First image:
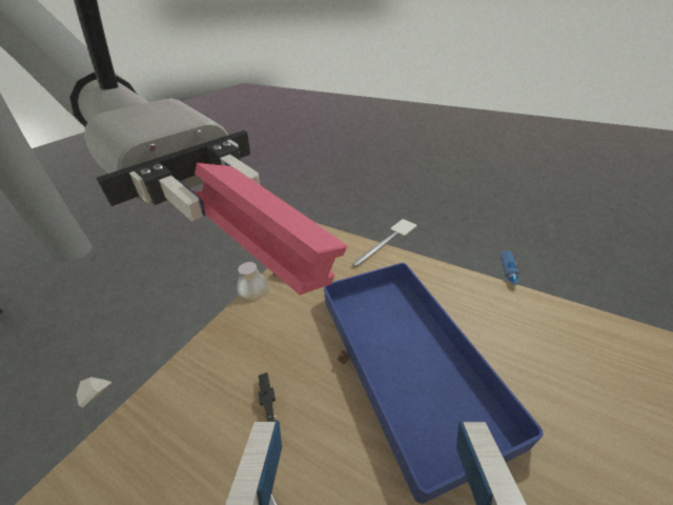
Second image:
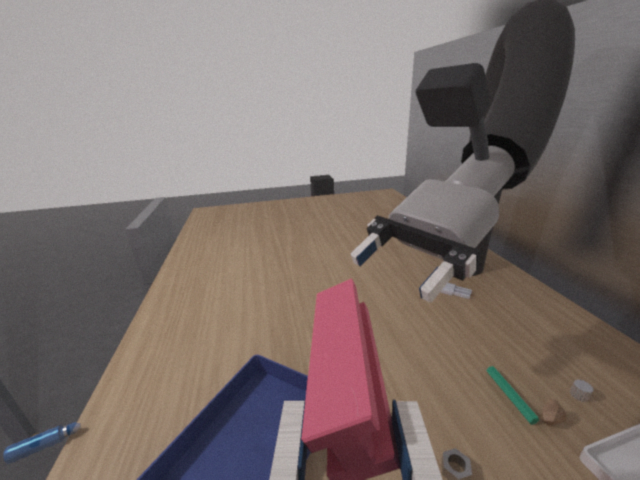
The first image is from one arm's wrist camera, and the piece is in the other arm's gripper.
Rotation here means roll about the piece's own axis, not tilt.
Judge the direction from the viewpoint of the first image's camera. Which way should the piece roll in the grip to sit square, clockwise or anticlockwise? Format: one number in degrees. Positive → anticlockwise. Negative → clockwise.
25
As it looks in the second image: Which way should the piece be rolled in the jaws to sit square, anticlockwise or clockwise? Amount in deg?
clockwise, 25°
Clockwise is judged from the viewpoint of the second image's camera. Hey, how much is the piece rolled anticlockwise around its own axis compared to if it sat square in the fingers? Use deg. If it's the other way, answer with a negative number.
25
